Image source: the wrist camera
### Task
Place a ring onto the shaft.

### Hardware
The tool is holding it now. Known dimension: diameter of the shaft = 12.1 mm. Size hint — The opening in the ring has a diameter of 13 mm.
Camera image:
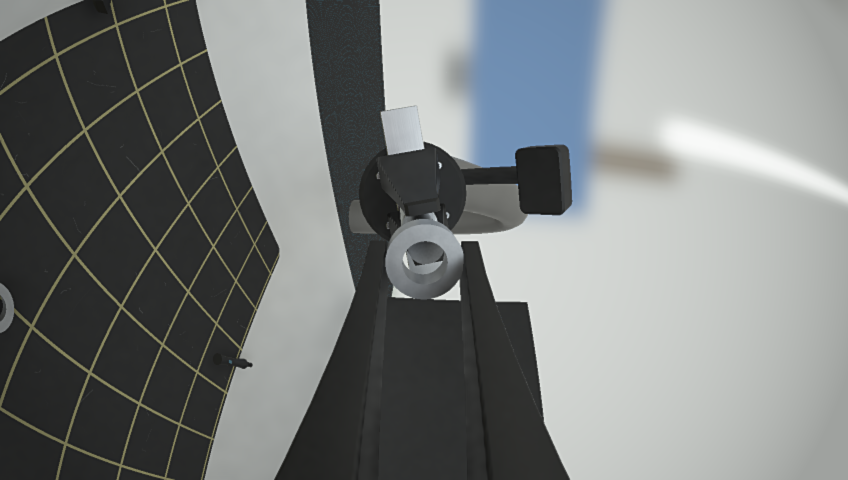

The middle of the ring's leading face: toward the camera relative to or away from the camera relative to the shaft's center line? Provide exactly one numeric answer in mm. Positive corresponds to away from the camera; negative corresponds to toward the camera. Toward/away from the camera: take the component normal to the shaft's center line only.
0.1
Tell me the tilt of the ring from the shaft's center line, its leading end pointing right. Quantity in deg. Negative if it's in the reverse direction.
0
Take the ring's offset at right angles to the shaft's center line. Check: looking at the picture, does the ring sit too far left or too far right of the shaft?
Too far left
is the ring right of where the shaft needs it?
no
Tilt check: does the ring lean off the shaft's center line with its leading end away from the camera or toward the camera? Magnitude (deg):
away, 2°
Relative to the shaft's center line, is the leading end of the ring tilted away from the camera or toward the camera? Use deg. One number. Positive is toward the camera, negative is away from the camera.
-2
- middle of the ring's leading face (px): (423, 254)
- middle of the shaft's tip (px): (426, 246)
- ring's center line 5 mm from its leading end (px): (424, 259)
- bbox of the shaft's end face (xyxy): [407, 229, 444, 264]
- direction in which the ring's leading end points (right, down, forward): [-0.07, -0.24, 0.97]
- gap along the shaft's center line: 6.3 mm
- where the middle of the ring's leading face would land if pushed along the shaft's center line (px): (421, 248)
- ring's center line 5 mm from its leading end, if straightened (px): (424, 260)
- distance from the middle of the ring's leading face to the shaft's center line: 1.6 mm
